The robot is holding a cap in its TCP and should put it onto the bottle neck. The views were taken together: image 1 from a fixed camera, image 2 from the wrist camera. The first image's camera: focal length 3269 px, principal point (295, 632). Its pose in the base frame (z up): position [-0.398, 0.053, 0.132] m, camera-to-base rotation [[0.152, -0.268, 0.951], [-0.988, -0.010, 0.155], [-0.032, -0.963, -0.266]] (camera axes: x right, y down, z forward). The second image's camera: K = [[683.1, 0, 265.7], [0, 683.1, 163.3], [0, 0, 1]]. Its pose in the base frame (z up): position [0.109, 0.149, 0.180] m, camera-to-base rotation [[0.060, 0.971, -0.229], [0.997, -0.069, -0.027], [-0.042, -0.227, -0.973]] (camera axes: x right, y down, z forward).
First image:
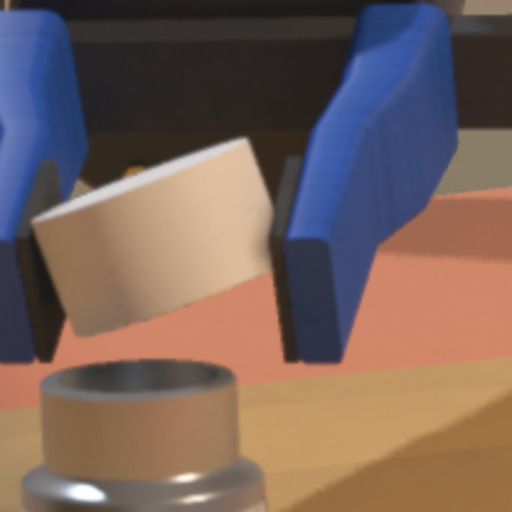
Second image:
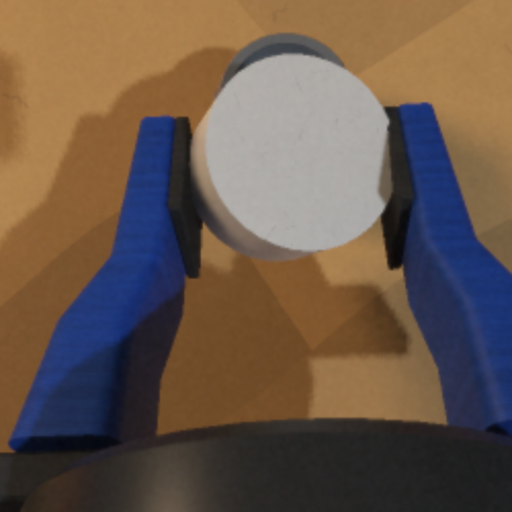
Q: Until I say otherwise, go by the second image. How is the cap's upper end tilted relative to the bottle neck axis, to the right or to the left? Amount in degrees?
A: 19° right
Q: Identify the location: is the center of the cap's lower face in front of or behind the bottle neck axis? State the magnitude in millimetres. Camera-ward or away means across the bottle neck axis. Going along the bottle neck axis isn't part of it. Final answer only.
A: 19 mm in front
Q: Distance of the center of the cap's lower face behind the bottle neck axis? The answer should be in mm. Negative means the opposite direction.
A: -19
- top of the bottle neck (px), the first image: (138, 376)
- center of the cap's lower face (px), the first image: (182, 296)
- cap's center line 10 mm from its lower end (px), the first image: (159, 233)
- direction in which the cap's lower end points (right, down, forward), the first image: [0.35, 0.92, 0.19]
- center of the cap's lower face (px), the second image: (273, 172)
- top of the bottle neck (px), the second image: (285, 94)
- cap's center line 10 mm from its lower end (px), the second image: (289, 160)
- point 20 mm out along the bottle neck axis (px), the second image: (283, 59)
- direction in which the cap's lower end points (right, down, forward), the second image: [-0.28, 0.23, 0.93]
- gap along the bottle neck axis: 8 mm
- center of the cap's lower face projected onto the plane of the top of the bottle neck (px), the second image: (274, 181)
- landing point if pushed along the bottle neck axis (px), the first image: (184, 352)
